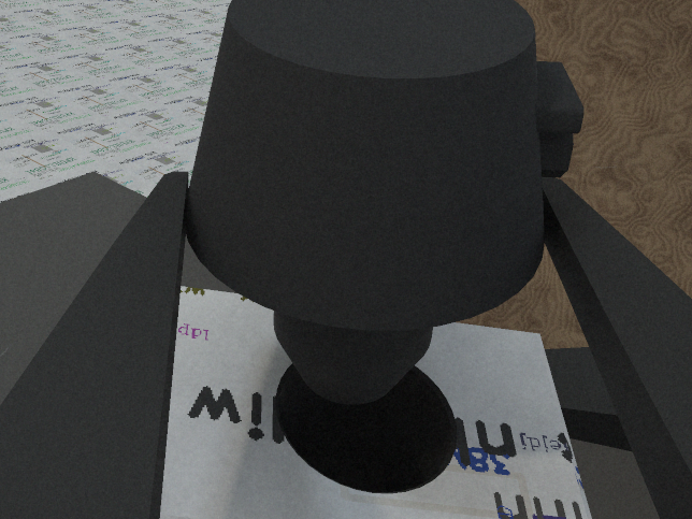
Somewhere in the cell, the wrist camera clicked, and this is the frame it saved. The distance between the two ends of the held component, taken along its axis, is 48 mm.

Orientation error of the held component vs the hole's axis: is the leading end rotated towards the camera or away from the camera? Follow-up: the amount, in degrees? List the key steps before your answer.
If it were straight, the held component would be seen about 44° from end-on
It's seen about 48° from end-on
Its rear end leans 48 - 44 = 4° away from the camera, so its leading end points towards the camera
Answer: Towards, 4°
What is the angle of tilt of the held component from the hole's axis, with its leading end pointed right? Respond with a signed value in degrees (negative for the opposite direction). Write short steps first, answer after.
Leading end at (348, 371)
30 mm back along its center line: (365, 168)
If it were straight, that would be at (407, 188)
The difference has a component of 46.6 px left
At about 9.09 px/mm, that's 46.6 / 9.09 = 5.1 mm
Its rear end leans asin(5.1 / 30) = 10° that way, so its leading end points right
Answer: +10
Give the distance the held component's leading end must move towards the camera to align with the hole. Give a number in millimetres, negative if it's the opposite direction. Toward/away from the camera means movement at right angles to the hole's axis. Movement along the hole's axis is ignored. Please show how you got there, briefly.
Leading end at (348, 371), hole at (366, 413)
Gap along the axis ≈ 1.6 mm
Pushed straight in, it lands at (345, 379)
Its miss has a component of 24.7 px away from the camera
Scale that way ≈ 5.92 px/mm
Offset = 24.7 / 5.92 = 4.2 mm
Answer: +4.2
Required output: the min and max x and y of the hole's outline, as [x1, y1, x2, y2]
[280, 347, 452, 489]
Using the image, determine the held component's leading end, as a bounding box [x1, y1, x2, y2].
[301, 340, 395, 404]
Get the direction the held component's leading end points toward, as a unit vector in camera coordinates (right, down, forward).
[-0.02, 0.86, 0.51]
